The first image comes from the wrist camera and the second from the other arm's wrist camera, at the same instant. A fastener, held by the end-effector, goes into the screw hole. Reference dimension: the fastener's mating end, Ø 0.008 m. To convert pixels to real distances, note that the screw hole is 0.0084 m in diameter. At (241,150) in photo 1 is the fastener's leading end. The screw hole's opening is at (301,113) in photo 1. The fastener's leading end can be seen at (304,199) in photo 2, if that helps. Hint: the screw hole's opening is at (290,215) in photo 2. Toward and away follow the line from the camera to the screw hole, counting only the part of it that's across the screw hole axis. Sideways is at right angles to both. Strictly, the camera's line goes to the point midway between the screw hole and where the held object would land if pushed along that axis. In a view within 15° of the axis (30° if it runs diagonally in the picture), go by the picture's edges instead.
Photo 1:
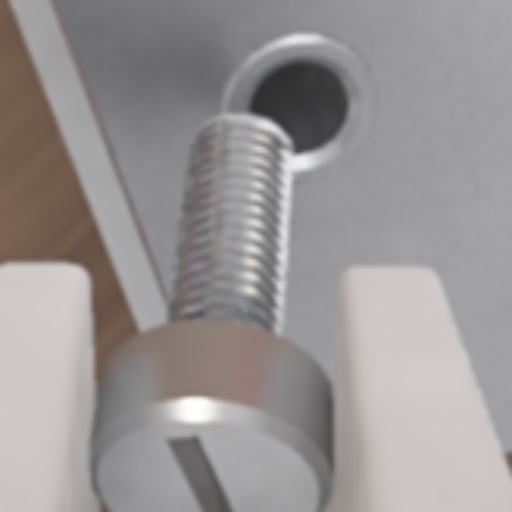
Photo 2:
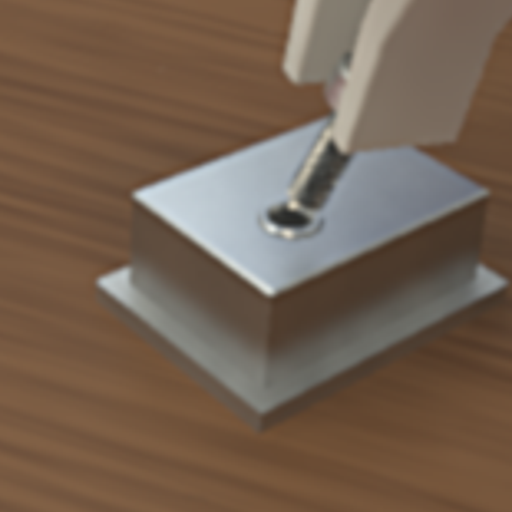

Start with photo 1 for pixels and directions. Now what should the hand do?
Tilt the fastener's back end 19 degrees right and 11 degrees toward the camera, pivoting on its tip. Shift the fastener 5.4 mm right and 3.0 mm away from the camera. Then push it straight in.
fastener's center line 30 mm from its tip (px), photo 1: (208,472)
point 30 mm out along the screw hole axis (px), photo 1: (397,297)
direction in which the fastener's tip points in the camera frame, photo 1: [0.12, -0.70, 0.70]
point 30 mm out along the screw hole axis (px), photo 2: (302,82)
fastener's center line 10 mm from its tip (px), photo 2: (327,160)
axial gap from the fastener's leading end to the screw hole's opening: 7.7 mm
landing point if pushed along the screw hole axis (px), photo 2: (301,232)
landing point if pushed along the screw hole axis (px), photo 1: (225,111)
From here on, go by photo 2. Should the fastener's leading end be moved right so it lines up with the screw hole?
no
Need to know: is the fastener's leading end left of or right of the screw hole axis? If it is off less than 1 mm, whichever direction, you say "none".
right
